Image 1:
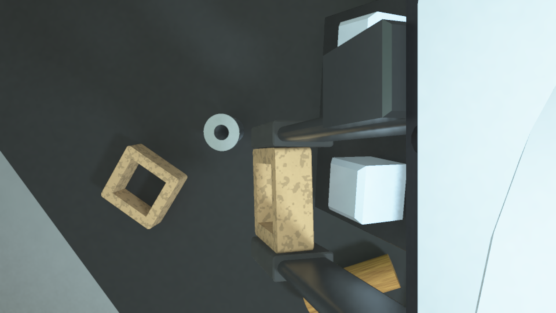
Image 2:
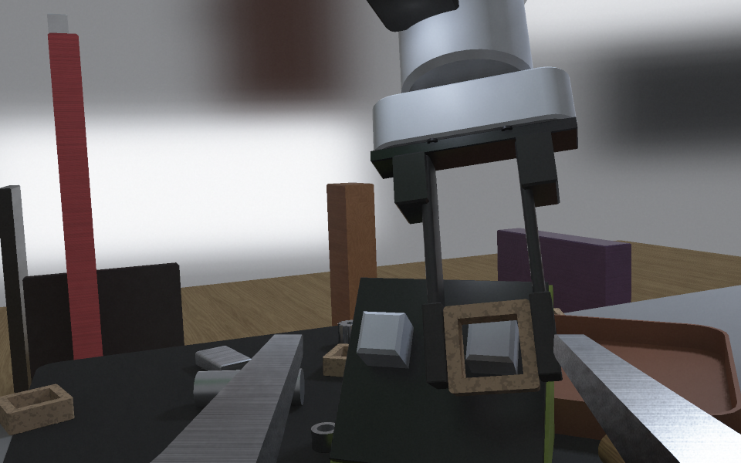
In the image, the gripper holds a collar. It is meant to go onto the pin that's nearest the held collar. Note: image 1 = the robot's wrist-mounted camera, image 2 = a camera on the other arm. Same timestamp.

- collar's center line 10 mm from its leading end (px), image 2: (490, 346)
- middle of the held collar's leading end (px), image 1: (296, 193)
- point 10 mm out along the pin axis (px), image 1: (319, 191)
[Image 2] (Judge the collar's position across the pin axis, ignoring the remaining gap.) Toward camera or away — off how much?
11 mm toward the camera.
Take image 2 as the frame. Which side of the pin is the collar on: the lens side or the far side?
the lens side
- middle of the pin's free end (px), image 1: (342, 189)
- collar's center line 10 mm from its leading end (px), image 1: (271, 195)
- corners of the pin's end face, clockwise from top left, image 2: (472, 318), (510, 320), (508, 356), (469, 354)
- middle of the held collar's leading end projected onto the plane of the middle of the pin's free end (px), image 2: (496, 361)
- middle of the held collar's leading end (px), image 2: (492, 350)
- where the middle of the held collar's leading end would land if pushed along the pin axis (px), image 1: (325, 191)
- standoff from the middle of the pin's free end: 13 mm
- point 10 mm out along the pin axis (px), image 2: (487, 329)
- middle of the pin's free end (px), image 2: (490, 337)
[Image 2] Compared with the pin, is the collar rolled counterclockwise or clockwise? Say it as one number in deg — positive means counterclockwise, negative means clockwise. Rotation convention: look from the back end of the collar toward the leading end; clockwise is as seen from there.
8.0
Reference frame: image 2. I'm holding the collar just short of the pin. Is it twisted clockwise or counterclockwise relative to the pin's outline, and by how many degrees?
Counterclockwise, 8.0 degrees.
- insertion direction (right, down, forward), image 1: [0.90, -0.02, 0.44]
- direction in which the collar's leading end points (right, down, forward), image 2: [0.26, 0.33, 0.91]
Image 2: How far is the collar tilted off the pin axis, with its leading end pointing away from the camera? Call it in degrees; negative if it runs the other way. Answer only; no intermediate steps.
10.0
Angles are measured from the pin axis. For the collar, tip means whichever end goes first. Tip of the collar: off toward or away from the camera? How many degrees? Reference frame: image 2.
Away, 10.0°
